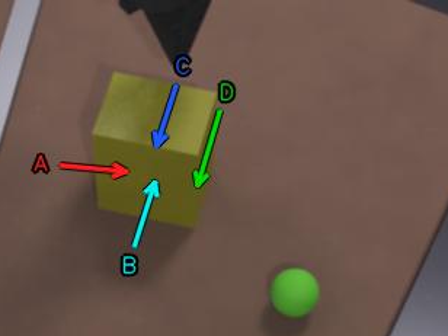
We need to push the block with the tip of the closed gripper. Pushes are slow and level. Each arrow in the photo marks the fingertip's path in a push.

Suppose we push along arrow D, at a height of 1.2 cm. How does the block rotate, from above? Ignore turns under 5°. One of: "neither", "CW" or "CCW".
CW
